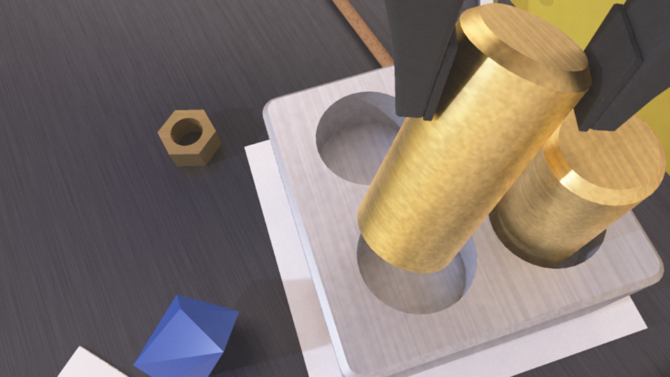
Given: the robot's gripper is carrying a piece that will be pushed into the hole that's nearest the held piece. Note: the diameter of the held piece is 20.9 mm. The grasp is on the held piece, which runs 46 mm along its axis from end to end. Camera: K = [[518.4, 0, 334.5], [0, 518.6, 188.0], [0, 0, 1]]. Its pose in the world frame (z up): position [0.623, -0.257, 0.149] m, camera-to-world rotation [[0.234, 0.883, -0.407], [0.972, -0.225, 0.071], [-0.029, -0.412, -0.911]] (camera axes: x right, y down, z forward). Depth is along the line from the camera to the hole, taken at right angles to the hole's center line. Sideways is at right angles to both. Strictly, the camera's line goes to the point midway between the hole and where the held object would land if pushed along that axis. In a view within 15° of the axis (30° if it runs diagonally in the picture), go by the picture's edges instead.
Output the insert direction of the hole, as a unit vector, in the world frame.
[0.00, 0.00, -1.00]
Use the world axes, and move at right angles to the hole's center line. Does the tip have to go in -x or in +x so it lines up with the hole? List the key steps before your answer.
Move right ≈ 3.9 mm, along [0.56, 0.83, 0.00]
Move away from the camera ≈ 1.2 mm, along [-0.83, 0.56, 0.00]
x: 3.9 × 0.56 + 1.2 × -0.83 = 1.2 mm
So: +x
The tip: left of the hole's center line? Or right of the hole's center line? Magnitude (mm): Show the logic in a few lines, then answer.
Tip at [402, 235], hole at [416, 254]
Gap along the axis ≈ 11.9 mm
Pushed straight in, it lands at [397, 253]
Its miss has a component of 18.1 px left
Scale that way ≈ 4.6 px/mm
Offset = 18.1 / 4.6 = 3.9 mm
So: left, 3.9 mm
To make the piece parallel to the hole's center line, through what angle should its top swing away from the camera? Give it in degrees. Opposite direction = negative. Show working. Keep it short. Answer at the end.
Tip at [402, 235]
30 mm back along its center line: [477, 120]
If it were straight, that would be at [420, 168]
The difference has a component of 74.4 px away from the camera
At about 5.62 px/mm, that's 74.4 / 5.62 = 13.2 mm
Its top leans asin(13.2 / 30) = 26° that way, so its tip points toward the camera
So: -26
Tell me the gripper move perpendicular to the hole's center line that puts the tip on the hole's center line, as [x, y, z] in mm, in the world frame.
[1.2, 4.0, 0.0]
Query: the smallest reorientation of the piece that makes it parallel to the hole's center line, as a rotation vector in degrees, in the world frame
[25, 15, 0]
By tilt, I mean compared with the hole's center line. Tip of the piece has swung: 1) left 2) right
1
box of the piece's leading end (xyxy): [363, 203, 440, 270]
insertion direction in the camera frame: [0.03, 0.41, 0.91]
